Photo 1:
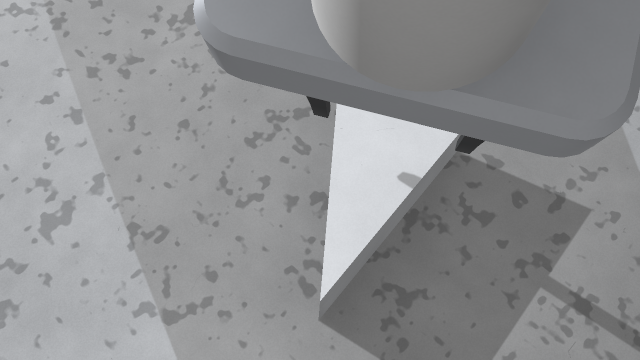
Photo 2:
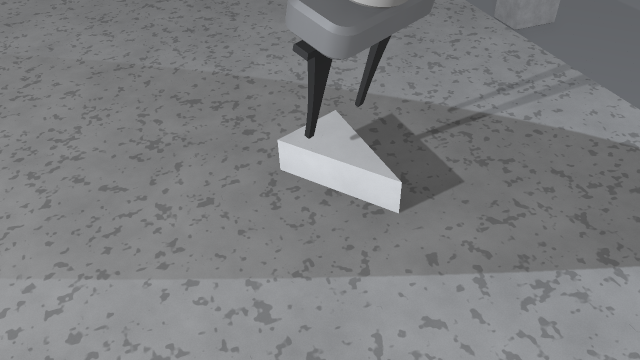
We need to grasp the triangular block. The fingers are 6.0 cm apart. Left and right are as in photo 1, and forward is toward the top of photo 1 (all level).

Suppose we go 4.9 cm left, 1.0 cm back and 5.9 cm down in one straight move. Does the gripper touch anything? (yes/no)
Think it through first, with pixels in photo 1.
Path of the gripper's tip: [391, 130] to [288, 202]
Height above the table: 5.5 cm to -0.4 cm
After 2.7 cm, a finger hits the triangular block at [411, 176].
Answer: yes
